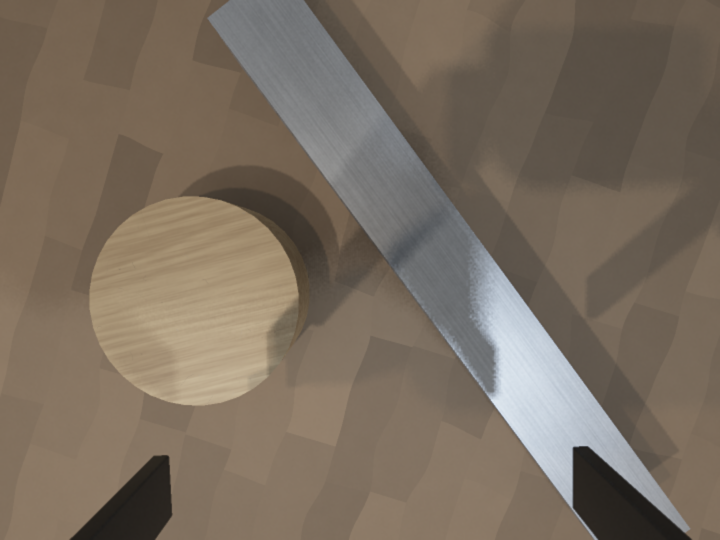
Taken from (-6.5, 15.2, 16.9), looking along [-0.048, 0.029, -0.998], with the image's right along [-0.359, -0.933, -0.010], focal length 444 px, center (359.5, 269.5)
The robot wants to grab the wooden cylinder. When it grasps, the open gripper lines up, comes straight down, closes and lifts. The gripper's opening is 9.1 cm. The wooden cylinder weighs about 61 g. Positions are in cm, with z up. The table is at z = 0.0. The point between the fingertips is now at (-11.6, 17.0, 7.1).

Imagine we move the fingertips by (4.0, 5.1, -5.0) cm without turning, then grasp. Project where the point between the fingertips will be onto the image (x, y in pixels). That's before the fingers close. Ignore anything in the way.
(187, 347)

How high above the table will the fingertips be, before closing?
2.0 cm

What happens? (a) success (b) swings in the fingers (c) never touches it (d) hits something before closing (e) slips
a

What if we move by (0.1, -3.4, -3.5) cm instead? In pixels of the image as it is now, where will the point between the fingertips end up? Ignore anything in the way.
(471, 379)

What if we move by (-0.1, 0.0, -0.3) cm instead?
(371, 475)
